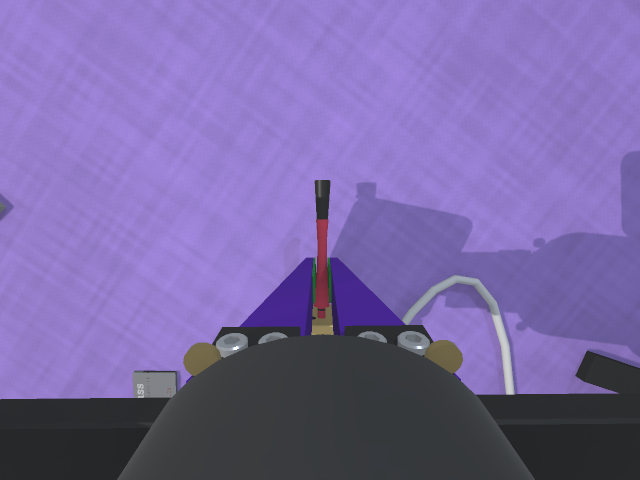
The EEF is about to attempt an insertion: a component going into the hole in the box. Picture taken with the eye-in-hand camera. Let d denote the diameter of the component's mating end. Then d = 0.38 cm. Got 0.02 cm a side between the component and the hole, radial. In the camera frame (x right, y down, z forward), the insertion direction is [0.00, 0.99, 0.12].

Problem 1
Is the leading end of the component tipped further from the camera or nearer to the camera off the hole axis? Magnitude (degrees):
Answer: Nearer, 2 deg
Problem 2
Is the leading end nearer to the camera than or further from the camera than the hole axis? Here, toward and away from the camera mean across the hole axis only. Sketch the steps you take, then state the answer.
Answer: Leading end at (321, 317), hole at (311, 318)
Gap along the axis ≈ 1.7 mm
Pushed straight in, it lands at (321, 320)
Its miss has a component of 2.7 px nearer to the camera
Scale that way ≈ 0.78 px/mm
Offset = 2.7 / 0.78 = 3.5 mm
Final answer: Nearer
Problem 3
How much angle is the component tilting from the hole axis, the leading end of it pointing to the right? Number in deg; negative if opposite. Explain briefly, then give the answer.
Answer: Leading end at (321, 317)
50 mm back along its center line: (322, 212)
If it were straight, that would be at (321, 212)
The difference has a component of 0.6 px to the right
At about 2.16 px/mm, that's 0.6 / 2.16 = 0.3 mm
Its tail end leans asin(0.3 / 50) = 0° that way
Final answer: 0
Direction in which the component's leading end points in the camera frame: [-0.01, 1.00, 0.08]
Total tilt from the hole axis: 2 deg
